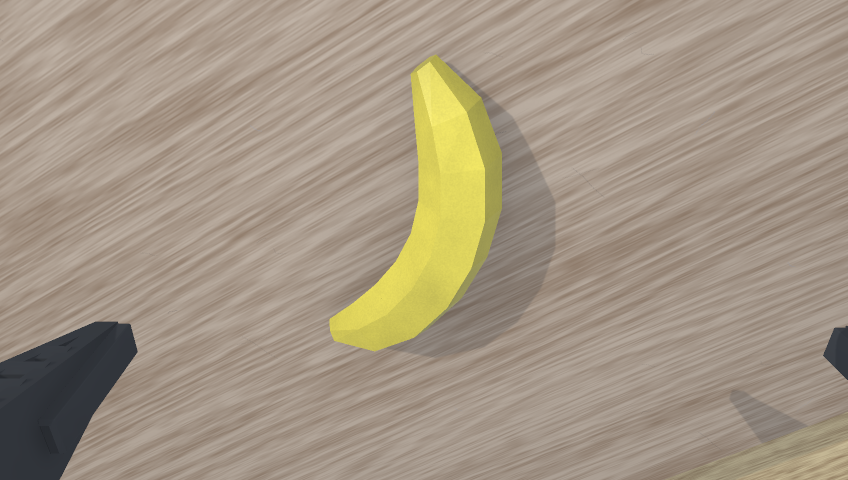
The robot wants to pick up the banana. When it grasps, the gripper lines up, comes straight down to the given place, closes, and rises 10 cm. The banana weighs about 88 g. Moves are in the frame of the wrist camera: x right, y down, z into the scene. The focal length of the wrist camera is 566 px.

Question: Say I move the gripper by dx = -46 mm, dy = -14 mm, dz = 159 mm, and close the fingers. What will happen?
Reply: A finger hits the banana on the way in.
